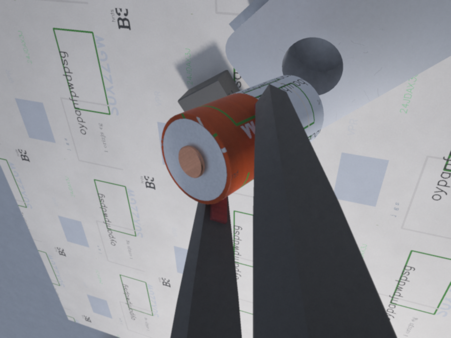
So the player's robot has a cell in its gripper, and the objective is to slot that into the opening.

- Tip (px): (290, 111)
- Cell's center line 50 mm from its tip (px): (193, 161)
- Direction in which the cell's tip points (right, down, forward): [0.64, -0.37, 0.68]
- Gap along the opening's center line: 46.5 mm
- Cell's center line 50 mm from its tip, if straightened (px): (252, 197)
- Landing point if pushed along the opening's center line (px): (311, 66)

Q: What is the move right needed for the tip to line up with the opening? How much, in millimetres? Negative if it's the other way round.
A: 0.6

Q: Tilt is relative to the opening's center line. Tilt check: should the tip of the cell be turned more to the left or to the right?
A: left

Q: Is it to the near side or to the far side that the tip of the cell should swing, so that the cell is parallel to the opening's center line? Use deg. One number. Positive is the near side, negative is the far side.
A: 0

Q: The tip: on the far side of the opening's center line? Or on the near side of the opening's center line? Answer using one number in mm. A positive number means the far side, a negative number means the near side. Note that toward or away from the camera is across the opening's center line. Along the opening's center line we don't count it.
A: -0.7

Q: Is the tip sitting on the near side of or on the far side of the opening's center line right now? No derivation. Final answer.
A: Near side
